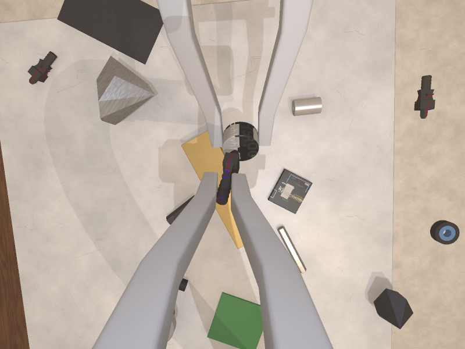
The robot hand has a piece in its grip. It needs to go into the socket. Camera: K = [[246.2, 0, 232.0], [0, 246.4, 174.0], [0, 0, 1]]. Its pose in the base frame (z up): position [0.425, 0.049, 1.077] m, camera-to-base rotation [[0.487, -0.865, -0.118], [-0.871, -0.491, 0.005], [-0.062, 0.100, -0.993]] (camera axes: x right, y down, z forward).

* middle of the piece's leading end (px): [235, 151]
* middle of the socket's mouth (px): [242, 149]
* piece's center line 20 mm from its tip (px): [229, 170]
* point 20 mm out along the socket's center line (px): [242, 169]
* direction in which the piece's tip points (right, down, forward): [0.20, -0.73, 0.65]
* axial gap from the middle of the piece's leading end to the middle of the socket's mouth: 0.6 mm
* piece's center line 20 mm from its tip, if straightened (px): [234, 171]
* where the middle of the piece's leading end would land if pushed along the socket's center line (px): [235, 151]
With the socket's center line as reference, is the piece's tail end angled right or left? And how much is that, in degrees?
10° left
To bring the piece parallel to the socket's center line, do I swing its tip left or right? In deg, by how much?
10° left
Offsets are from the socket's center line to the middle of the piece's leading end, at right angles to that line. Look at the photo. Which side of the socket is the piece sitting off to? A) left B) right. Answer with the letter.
A
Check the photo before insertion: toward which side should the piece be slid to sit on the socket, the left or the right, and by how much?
The right, 5.8 mm
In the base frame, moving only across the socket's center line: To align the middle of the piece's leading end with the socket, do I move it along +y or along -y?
-y
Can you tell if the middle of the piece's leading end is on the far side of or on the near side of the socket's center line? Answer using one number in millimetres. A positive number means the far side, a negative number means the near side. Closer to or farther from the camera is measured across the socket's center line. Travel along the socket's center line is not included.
1.5
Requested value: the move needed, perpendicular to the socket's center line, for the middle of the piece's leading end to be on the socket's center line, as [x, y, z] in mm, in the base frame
[3.8, -4.6, 0.9]
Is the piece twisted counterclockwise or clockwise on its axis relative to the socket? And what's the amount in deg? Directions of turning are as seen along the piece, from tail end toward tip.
Unclear from this view: probably between 6° clockwise and 27° counterclockwise. A closer look or another angle would help.
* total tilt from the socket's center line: 11°
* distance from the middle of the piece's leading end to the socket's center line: 6.0 mm
